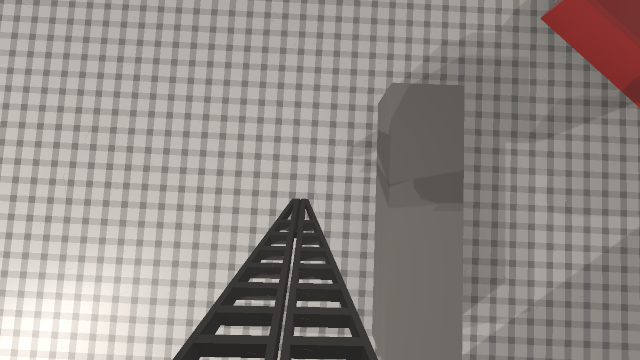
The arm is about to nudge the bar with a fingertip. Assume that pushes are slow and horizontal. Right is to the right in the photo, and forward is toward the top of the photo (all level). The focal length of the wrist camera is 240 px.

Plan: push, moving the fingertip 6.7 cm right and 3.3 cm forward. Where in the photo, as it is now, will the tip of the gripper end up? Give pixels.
[422, 141]

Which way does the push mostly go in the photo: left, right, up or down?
right

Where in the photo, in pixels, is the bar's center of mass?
[414, 219]

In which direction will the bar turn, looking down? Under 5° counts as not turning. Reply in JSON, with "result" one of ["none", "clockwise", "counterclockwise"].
{"result": "clockwise"}

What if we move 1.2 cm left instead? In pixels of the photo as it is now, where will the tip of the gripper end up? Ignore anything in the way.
[277, 201]

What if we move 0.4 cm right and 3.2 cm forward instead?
[308, 142]

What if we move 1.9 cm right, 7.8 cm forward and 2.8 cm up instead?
[340, 27]

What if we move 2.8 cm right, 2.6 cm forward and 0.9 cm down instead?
[350, 156]

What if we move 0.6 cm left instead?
[289, 201]

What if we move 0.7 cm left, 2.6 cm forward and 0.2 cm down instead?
[287, 155]
